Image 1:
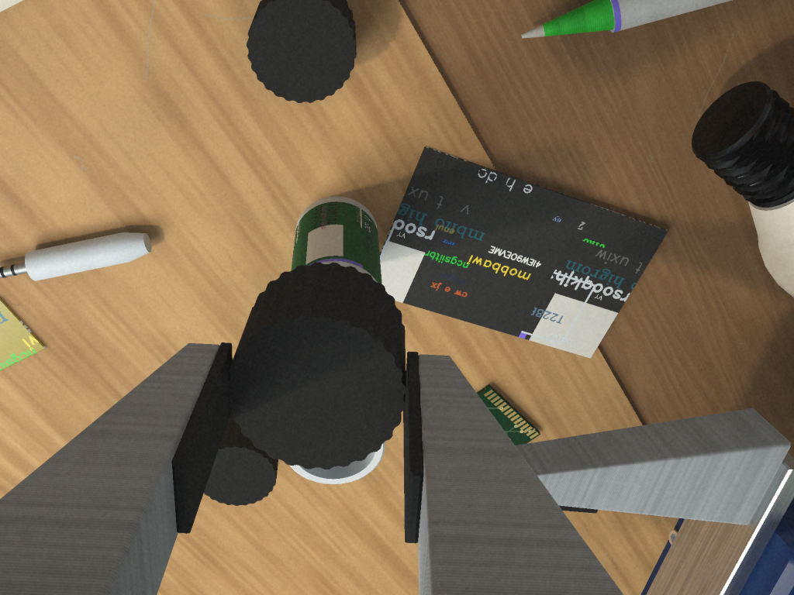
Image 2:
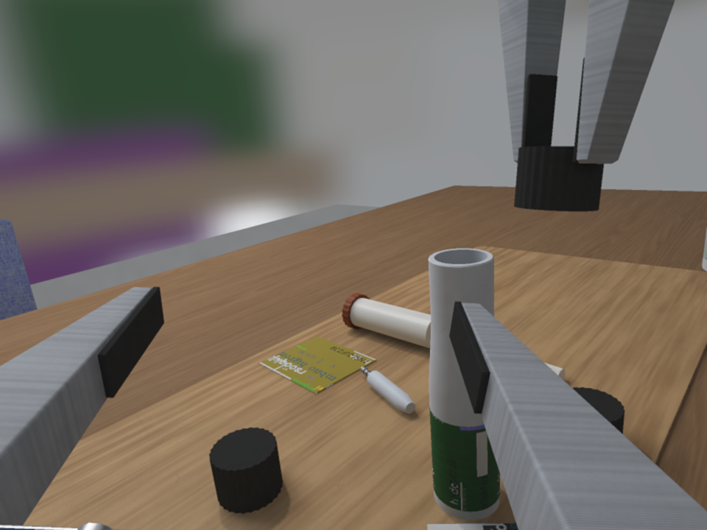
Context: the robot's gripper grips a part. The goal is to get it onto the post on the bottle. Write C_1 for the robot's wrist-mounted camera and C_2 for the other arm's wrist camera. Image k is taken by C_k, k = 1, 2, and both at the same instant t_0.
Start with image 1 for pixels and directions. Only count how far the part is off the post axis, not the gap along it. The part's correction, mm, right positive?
1.8 mm

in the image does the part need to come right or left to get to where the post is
right

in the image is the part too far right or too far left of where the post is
too far left

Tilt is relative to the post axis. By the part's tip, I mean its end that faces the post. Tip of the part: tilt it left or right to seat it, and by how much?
Left by 4°

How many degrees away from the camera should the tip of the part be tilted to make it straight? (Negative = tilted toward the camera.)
-7°

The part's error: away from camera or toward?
Toward the camera.

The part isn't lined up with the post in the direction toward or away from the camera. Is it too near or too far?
Too near

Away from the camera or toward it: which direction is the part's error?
Toward the camera.
